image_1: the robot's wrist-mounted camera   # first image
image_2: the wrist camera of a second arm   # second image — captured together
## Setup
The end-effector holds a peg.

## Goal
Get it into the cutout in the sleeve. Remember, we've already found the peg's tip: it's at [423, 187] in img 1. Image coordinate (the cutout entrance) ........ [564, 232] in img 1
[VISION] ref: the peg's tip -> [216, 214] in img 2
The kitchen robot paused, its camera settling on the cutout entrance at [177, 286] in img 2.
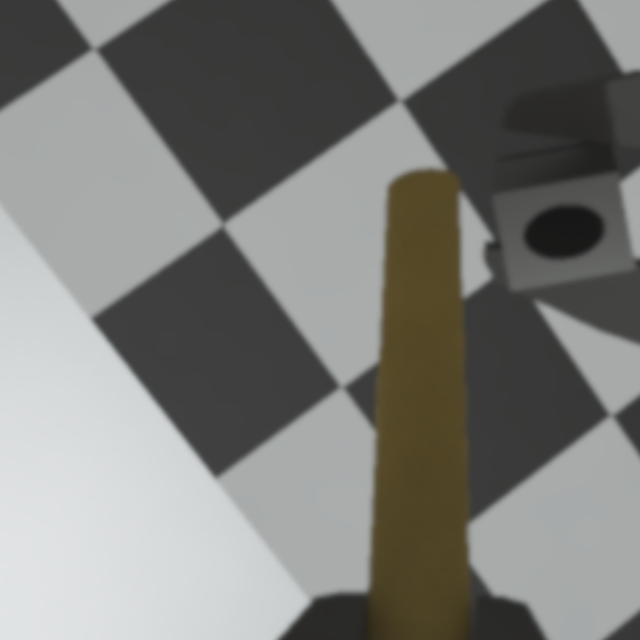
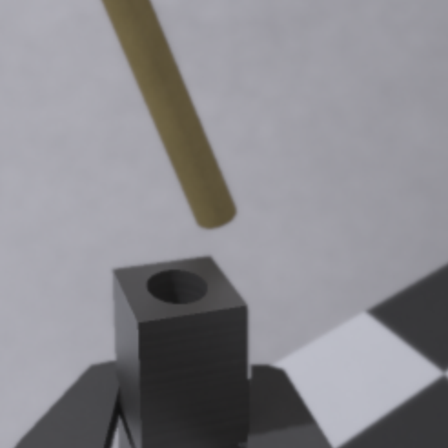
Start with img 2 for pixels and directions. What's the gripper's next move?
Swing the peg's tail end 20° right and 5° farther from the camera, pivoting on its leading end. Shift the peg 4.9 mm left and 16.8 mm closer to the camera. Then push it straight in.

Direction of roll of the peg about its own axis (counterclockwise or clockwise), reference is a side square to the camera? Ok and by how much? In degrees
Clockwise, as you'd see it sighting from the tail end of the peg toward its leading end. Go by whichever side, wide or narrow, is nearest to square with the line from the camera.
7° counterclockwise
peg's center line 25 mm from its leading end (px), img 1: [421, 331]
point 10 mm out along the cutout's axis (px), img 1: [566, 257]
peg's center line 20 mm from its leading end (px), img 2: [158, 78]
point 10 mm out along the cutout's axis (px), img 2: [175, 201]
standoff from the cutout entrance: 2.3 mm
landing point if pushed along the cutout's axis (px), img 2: [216, 231]
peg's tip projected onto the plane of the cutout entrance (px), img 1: [424, 182]

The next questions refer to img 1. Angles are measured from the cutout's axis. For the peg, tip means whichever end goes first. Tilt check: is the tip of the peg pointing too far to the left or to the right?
left

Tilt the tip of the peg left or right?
Right

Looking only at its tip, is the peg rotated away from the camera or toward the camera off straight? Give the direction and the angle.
Toward the camera, 20°

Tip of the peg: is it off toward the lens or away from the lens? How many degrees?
Toward the lens, 20°
